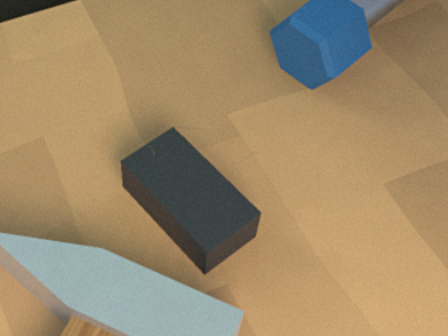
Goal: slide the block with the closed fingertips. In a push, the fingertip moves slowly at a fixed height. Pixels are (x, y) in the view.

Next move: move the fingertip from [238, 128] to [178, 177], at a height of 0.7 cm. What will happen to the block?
It slides, and turns counterclockwise by about 20° (seen from above).
